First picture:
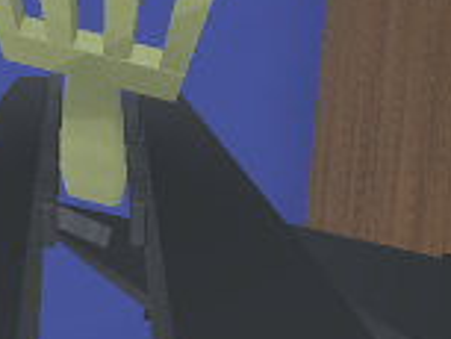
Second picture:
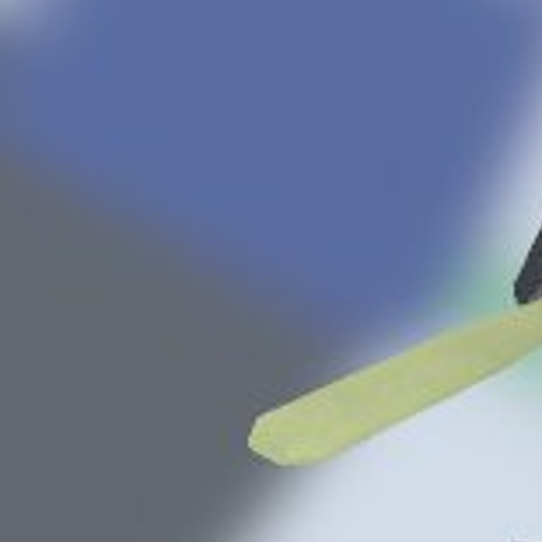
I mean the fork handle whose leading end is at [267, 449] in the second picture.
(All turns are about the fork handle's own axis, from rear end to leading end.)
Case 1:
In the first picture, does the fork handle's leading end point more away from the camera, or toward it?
away
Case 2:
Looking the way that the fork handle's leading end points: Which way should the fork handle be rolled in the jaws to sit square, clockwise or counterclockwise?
counterclockwise
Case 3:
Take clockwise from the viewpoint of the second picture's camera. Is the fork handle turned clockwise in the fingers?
no
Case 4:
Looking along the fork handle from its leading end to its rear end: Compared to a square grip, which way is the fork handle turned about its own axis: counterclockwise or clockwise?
counterclockwise
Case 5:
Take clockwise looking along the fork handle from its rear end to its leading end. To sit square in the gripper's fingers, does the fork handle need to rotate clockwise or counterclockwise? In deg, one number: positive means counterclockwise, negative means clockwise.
15
